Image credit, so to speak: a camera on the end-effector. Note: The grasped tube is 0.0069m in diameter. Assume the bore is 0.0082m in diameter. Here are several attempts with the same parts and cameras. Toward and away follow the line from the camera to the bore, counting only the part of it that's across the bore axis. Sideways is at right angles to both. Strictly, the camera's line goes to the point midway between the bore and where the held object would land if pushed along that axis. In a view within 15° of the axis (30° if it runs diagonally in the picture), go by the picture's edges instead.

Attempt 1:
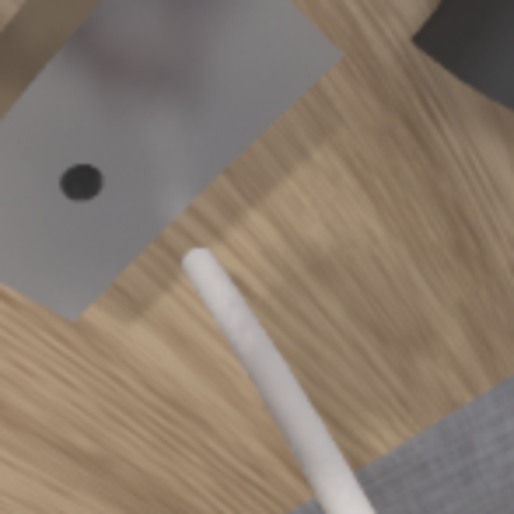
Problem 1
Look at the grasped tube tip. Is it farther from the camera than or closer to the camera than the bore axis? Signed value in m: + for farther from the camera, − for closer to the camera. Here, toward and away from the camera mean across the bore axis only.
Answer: 0.026

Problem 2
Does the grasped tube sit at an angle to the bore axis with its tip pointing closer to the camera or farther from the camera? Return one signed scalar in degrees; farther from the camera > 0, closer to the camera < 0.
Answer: -4

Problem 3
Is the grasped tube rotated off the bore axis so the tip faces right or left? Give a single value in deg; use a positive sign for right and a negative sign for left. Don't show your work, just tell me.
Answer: -6
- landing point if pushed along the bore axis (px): (194, 255)
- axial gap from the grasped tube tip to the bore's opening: 0.002 m

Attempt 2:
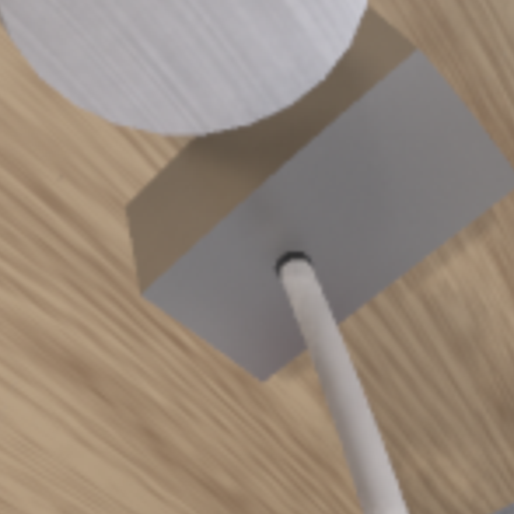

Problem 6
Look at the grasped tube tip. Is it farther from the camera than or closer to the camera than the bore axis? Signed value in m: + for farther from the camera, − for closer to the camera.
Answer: 0.000

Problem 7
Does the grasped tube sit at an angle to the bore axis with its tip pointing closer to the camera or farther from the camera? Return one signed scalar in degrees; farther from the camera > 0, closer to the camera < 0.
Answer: 0

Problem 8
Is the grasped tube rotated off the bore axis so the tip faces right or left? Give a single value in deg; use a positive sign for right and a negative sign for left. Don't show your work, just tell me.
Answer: 0
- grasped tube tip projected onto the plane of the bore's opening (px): (293, 266)
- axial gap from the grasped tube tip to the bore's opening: 0.002 m

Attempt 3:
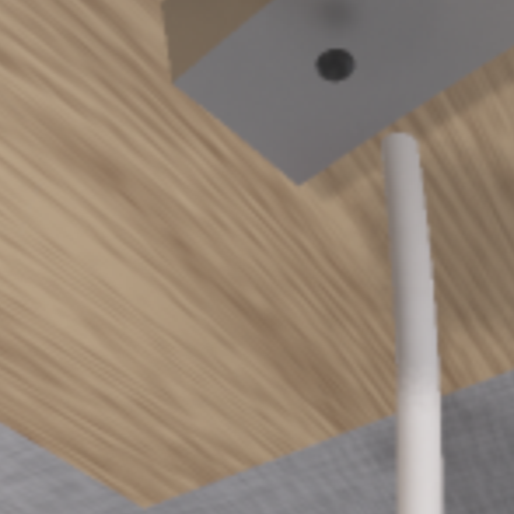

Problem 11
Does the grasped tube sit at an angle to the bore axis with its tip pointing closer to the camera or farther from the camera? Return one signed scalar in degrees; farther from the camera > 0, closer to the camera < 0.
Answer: -10

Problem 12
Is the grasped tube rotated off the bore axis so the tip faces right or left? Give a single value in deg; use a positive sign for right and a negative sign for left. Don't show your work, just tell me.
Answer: 12
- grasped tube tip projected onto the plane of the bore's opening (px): (366, 70)
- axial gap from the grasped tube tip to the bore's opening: 0.026 m

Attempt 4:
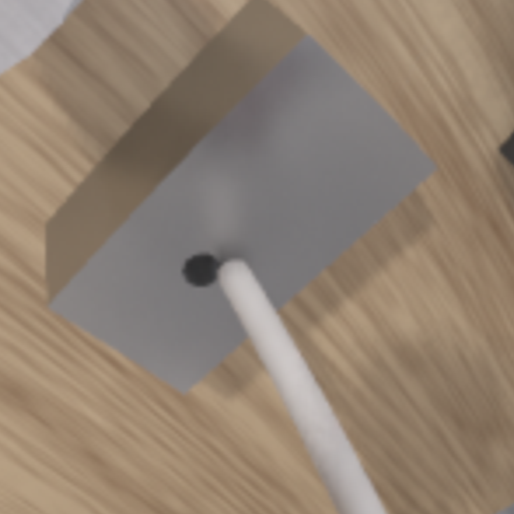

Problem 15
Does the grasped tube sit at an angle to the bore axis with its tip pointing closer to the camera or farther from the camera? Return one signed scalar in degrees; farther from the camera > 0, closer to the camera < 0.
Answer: -6

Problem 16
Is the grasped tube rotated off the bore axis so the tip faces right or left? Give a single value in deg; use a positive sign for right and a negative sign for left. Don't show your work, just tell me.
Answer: -7
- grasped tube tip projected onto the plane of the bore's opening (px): (231, 269)
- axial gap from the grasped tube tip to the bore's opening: 0.002 m

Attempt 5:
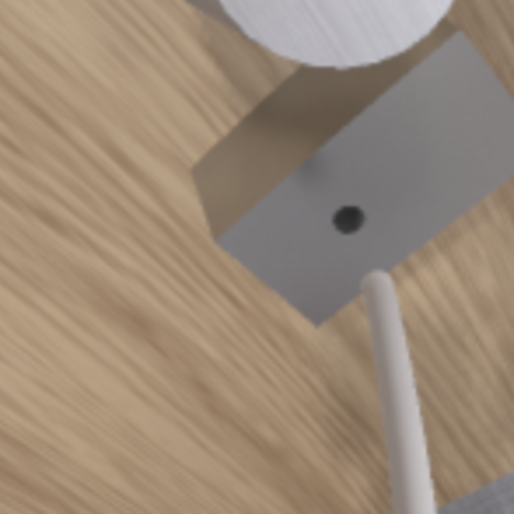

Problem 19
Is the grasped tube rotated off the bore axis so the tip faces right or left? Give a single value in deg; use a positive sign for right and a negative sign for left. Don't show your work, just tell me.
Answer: 9
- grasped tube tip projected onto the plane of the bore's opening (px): (342, 219)
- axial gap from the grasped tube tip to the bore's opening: 0.027 m

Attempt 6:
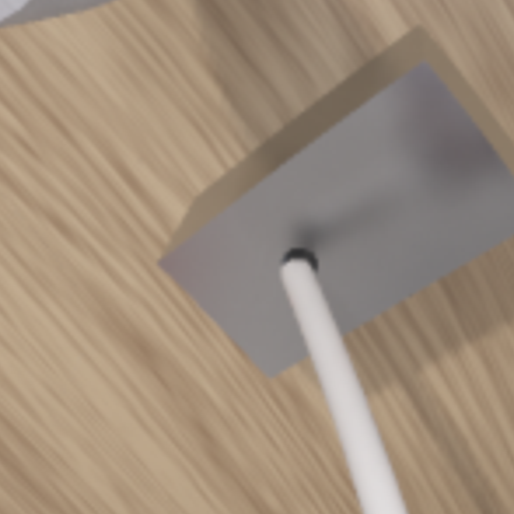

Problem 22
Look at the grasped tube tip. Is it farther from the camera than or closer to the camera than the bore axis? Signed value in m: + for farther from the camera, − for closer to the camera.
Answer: -0.002

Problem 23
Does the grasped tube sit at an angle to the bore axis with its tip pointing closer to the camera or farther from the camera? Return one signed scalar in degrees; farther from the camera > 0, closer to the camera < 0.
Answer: -2

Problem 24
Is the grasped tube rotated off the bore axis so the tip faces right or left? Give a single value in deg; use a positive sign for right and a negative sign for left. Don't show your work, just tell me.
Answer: -22
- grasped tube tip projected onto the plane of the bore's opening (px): (301, 254)
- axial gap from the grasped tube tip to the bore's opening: 0.009 m
